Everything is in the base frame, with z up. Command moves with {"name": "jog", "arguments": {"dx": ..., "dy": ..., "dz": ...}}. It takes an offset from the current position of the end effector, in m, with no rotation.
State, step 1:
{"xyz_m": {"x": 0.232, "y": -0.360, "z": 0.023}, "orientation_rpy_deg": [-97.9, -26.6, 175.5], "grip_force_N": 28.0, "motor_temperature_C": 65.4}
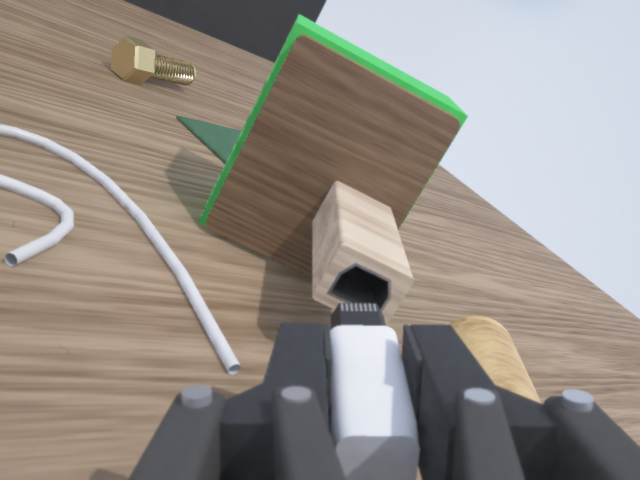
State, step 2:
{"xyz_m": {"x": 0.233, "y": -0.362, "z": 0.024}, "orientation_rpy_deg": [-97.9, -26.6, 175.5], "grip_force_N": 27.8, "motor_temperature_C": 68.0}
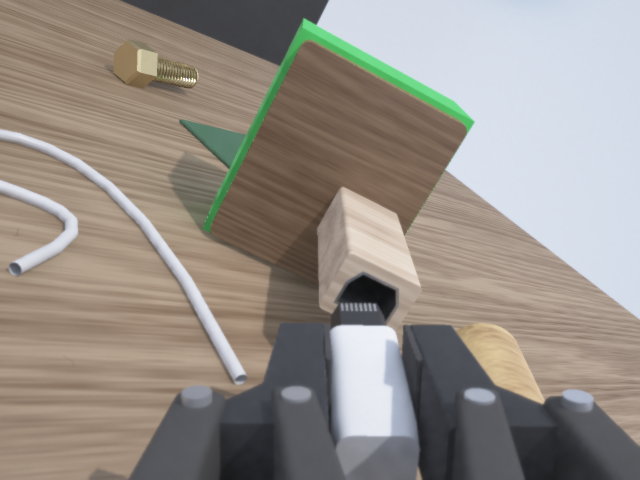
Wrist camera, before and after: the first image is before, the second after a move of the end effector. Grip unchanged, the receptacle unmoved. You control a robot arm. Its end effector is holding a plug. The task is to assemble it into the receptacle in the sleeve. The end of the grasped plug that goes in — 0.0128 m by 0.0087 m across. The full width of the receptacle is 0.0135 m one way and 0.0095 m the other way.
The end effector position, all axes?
{"x": 0.233, "y": -0.362, "z": 0.024}
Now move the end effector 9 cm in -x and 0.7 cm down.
{"name": "jog", "arguments": {"dx": -0.090, "dy": 0.000, "dz": -0.007}}
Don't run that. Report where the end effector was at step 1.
{"x": 0.232, "y": -0.360, "z": 0.023}
